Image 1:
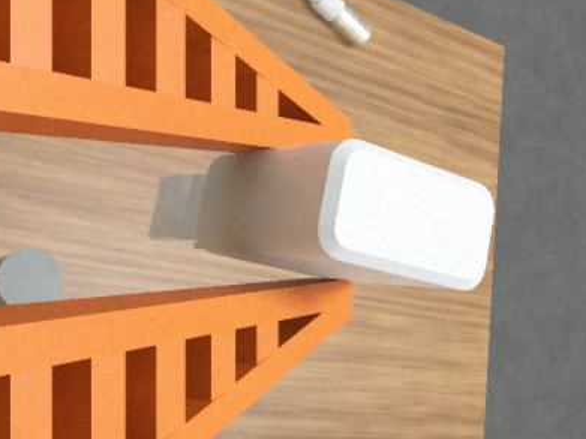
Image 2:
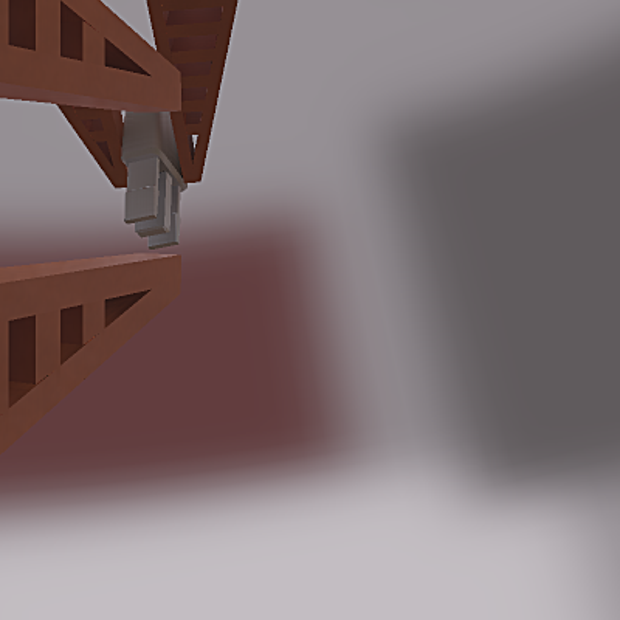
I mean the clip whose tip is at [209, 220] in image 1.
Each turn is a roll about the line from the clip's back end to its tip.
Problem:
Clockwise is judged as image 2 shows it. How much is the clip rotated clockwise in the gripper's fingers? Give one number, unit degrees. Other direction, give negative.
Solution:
-13.0
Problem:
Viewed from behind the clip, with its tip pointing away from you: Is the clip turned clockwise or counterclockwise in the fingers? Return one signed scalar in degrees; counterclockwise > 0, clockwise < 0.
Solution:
-13.0
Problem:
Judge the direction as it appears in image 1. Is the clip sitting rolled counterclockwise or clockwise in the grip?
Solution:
clockwise
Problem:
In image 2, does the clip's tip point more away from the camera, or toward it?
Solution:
toward
